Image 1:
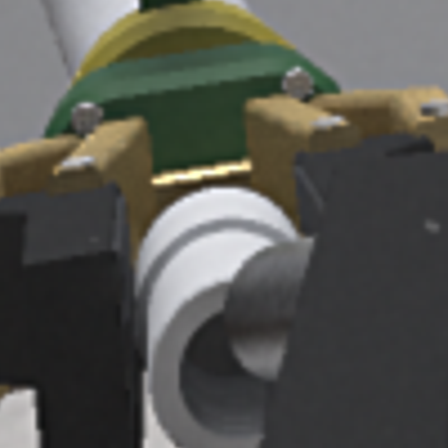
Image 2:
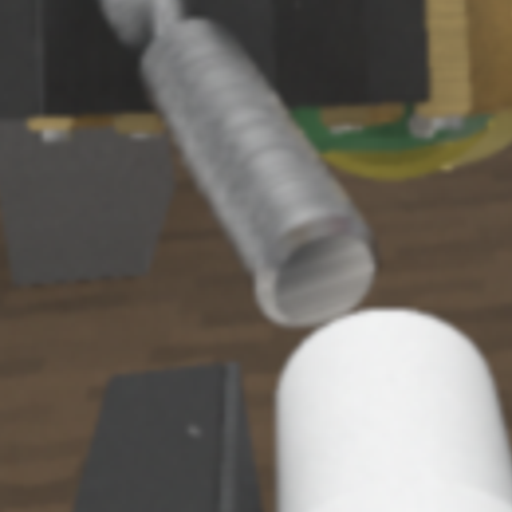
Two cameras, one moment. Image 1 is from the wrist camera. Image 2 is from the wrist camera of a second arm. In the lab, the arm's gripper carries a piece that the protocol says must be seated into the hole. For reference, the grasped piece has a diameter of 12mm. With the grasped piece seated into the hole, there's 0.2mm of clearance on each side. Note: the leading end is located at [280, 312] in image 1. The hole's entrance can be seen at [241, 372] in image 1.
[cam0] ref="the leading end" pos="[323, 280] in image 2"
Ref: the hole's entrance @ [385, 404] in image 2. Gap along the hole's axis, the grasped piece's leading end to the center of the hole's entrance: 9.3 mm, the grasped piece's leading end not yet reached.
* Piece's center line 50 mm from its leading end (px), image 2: [167, 28]
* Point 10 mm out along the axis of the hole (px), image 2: [376, 339]
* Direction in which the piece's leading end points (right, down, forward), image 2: [0.32, 0.38, -0.87]
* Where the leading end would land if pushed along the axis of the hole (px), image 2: [328, 337]
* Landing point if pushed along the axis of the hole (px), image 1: [273, 290]
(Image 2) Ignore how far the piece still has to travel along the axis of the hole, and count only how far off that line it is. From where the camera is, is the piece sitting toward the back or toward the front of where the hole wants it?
front
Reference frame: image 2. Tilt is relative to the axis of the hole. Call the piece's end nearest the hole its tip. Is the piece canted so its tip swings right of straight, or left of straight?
Right
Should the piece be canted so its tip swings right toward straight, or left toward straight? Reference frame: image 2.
Left
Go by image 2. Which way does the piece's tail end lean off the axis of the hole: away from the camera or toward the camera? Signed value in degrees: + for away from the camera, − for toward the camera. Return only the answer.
-11
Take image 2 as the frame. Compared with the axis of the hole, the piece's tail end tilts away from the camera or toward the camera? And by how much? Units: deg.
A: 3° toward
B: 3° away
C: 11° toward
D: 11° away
C
